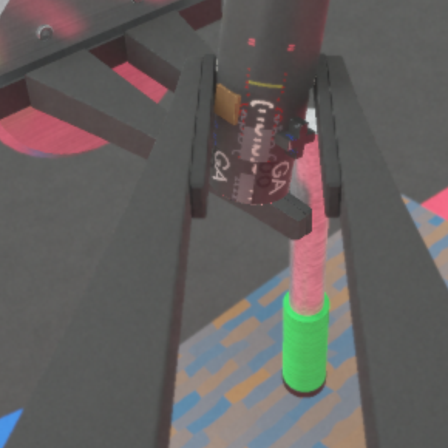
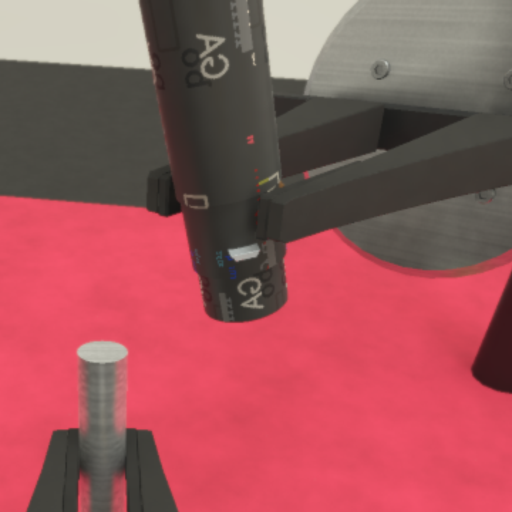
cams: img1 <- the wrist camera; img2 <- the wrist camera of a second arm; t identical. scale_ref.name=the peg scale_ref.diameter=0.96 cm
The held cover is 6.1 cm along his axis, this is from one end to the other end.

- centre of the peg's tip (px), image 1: (312, 121)
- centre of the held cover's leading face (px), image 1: (248, 182)
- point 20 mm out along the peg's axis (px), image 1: (314, 48)
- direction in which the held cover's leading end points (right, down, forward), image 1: [-0.14, 0.93, 0.34]
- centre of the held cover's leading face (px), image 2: (245, 303)
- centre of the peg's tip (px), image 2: (102, 351)
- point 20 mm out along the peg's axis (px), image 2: (102, 248)
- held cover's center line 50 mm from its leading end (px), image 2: (203, 24)
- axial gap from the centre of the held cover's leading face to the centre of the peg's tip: 6 mm
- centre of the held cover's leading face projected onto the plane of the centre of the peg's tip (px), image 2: (242, 329)
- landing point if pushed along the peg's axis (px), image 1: (249, 203)
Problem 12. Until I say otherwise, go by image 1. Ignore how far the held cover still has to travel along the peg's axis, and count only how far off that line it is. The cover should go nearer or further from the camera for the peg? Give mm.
Further, 27 mm.
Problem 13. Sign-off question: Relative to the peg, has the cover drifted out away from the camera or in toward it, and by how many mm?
In toward the camera, 27 mm
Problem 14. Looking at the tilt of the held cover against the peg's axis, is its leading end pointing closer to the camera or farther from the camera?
closer
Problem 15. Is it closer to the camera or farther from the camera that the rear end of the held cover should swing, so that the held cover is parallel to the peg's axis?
closer
